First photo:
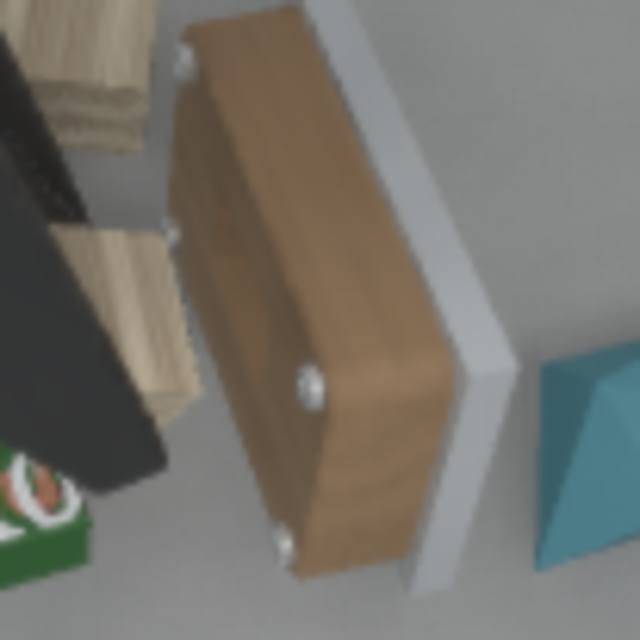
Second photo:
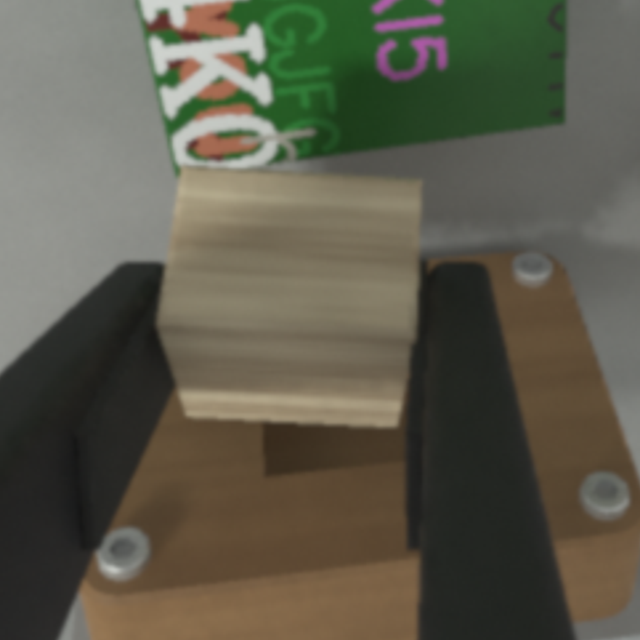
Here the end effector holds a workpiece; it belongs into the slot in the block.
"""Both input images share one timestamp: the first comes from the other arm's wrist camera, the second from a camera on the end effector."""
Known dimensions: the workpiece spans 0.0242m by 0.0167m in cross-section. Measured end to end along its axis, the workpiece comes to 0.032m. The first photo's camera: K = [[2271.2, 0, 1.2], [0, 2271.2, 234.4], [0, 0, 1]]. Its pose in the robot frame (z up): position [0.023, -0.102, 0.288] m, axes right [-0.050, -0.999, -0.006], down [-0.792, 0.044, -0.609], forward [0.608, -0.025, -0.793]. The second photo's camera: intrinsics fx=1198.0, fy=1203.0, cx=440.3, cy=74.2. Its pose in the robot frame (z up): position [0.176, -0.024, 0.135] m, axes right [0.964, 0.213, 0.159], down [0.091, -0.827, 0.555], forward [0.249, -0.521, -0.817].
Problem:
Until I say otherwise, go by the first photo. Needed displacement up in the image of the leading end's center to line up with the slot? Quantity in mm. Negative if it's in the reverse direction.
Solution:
4.8
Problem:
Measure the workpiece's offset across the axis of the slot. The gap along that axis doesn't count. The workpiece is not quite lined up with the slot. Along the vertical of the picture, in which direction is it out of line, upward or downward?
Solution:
Downward
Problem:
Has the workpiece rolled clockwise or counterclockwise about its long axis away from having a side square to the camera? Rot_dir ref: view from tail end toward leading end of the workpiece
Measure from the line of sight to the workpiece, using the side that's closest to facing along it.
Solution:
Counterclockwise
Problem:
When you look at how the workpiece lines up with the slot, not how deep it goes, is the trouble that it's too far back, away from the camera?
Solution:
No
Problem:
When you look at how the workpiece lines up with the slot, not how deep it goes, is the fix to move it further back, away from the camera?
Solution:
Yes
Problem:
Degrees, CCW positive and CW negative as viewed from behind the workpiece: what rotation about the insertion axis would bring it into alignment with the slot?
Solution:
9.1°
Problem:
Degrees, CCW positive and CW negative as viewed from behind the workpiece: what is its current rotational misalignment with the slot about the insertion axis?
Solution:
-9.1°
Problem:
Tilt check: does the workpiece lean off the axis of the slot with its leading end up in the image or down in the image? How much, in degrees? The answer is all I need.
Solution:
13.3° down
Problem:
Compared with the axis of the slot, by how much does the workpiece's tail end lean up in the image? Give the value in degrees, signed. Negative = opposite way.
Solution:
13.3
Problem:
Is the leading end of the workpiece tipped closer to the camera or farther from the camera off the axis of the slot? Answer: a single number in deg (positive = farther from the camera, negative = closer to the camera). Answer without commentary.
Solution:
21.2
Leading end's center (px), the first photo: (157, 342)
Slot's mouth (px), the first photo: (239, 290)
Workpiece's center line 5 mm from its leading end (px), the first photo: (125, 340)
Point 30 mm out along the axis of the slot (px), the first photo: (31, 332)
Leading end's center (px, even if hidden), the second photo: (298, 353)
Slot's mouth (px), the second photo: (359, 409)
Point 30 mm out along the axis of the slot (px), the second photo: (357, 233)
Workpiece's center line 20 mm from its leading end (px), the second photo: (296, 292)
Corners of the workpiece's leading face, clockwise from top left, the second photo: (211, 287), (396, 298), (390, 421), (194, 411)
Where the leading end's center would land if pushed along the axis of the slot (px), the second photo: (302, 432)
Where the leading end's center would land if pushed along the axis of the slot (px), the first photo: (256, 322)
